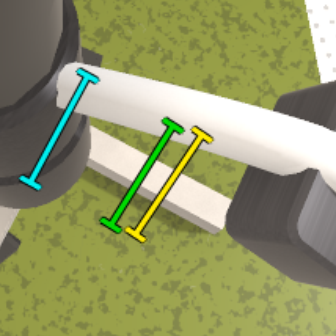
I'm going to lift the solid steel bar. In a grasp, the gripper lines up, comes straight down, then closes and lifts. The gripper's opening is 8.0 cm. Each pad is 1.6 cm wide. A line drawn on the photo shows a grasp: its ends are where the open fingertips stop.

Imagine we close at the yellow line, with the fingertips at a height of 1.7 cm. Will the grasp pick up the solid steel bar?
Yes
